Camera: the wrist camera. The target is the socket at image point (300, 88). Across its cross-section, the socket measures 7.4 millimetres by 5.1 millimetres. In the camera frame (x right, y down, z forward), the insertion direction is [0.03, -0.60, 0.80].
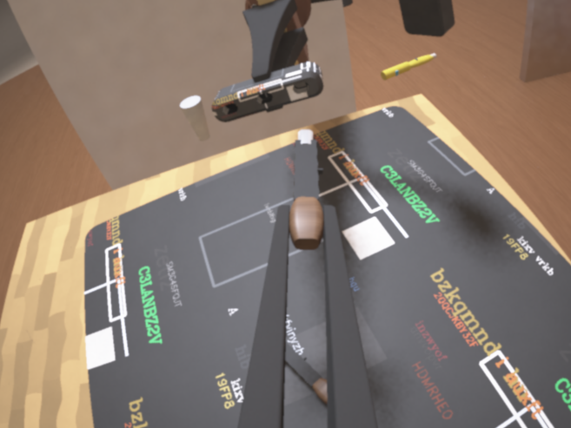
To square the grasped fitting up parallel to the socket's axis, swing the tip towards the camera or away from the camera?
Away
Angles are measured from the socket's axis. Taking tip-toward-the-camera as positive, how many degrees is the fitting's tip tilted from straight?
6 degrees
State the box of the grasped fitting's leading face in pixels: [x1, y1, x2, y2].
[298, 129, 312, 137]
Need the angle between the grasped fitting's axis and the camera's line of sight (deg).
34°
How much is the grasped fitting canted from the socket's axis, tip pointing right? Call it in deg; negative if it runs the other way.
-1
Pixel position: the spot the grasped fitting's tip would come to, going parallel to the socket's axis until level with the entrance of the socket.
[305, 125]
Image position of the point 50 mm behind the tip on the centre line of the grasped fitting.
[306, 211]
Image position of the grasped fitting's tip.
[305, 133]
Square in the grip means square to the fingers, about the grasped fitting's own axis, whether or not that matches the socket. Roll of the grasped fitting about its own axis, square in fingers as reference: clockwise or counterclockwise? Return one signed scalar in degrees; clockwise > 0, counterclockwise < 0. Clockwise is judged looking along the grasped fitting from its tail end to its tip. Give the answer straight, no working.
0
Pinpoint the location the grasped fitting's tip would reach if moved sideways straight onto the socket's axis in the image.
[300, 94]
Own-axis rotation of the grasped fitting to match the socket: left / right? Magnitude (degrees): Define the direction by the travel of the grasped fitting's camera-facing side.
Left, 18°
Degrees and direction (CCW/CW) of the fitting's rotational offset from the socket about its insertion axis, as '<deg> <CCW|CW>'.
18 CW
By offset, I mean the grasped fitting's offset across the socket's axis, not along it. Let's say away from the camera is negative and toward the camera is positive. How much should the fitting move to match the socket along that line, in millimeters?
+18.9 mm
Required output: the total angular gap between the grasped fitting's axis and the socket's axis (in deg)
6°
